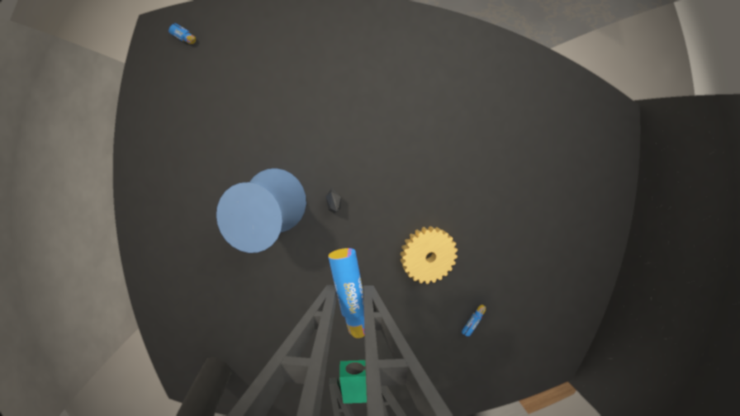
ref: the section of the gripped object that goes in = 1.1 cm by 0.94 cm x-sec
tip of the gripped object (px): (359, 334)
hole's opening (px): (354, 368)
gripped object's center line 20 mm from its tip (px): (351, 299)
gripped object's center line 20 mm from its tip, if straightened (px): (357, 299)
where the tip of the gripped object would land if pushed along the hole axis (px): (361, 372)
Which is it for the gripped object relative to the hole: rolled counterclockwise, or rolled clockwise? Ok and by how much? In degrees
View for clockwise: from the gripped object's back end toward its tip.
2° clockwise
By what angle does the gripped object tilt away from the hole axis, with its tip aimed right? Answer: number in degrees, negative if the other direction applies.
8
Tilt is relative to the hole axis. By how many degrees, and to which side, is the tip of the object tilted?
8° to the right
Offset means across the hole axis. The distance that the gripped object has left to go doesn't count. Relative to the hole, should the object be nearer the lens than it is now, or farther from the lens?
Farther
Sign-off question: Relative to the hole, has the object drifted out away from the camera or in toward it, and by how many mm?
In toward the camera, 3 mm
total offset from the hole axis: 5 mm
